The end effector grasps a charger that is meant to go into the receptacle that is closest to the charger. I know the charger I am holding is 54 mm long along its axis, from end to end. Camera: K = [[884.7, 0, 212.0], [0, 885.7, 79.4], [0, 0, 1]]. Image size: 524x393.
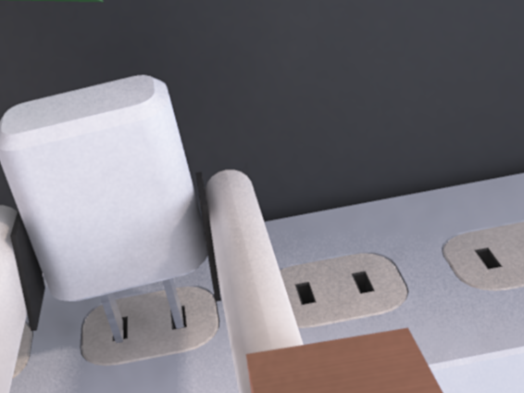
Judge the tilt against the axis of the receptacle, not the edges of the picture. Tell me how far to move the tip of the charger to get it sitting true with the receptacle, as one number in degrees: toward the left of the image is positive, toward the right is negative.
4°
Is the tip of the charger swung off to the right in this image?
Yes.
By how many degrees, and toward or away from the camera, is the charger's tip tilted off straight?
6 degrees, away from the camera.
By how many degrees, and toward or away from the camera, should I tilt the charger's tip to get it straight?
6 degrees, toward the camera.
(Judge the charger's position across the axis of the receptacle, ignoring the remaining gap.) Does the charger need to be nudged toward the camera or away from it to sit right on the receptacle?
Away from it
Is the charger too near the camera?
Yes
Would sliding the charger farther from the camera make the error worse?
No
